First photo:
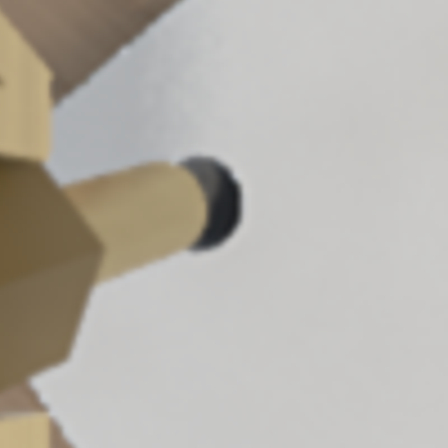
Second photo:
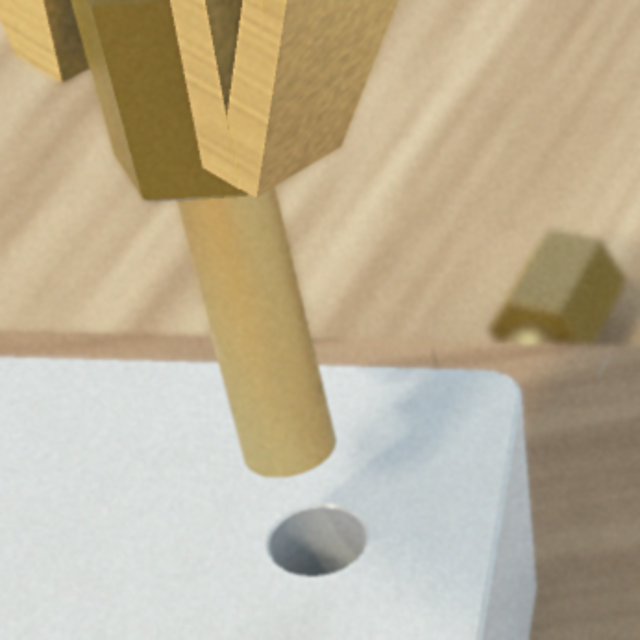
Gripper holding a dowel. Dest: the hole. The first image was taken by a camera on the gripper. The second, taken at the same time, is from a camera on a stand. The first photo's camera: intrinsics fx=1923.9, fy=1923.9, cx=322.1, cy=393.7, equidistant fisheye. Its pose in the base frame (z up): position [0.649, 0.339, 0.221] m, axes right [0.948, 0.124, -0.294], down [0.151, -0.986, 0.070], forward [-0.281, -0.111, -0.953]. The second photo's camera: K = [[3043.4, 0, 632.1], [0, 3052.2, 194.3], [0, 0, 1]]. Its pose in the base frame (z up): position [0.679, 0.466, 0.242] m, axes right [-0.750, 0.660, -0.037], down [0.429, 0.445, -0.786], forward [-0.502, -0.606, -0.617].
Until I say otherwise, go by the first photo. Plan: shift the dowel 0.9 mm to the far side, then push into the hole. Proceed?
Not yet. Tilt the dowel's back end 8° toward the top of the picture, pivoting on its leading end. Then make that move, and push it straight in.
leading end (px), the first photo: [160, 208]
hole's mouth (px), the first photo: [196, 204]
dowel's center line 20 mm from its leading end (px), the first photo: [26, 253]
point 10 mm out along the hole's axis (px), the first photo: [141, 200]
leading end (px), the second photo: [289, 448]
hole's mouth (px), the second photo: [317, 539]
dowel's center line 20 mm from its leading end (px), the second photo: [226, 196]
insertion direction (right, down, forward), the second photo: [0.04, 0.79, 0.62]
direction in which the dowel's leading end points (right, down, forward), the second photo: [0.14, 0.84, 0.53]
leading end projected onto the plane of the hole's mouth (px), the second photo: [303, 543]
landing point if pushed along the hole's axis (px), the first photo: [207, 211]
